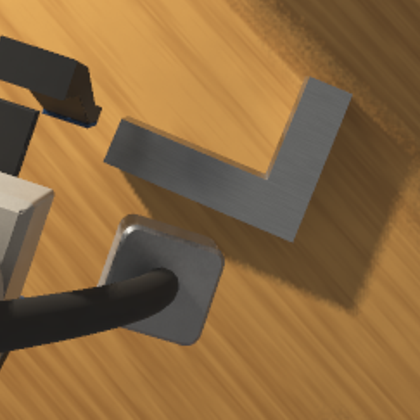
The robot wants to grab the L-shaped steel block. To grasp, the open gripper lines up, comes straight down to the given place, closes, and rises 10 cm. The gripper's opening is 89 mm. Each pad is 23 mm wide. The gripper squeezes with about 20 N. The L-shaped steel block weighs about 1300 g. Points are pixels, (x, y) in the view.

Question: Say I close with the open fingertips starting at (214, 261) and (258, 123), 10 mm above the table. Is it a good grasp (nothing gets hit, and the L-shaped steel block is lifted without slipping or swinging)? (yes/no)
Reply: yes
